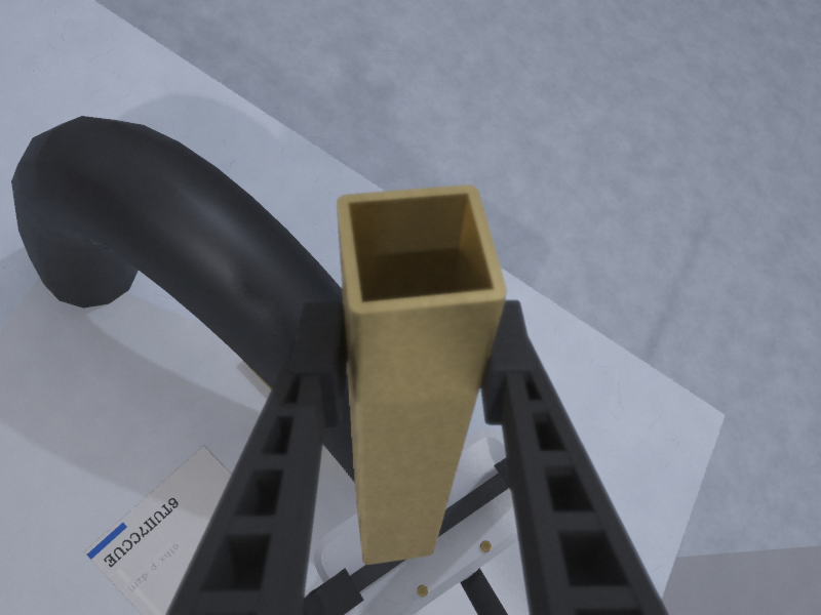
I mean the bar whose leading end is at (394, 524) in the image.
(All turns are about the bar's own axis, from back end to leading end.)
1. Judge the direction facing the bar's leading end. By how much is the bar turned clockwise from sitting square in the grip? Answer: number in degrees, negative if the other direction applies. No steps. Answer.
+8
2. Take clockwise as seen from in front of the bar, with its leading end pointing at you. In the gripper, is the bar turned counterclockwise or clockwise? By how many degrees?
8 deg clockwise
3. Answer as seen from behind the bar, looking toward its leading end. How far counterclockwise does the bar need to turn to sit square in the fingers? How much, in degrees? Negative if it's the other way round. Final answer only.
-8
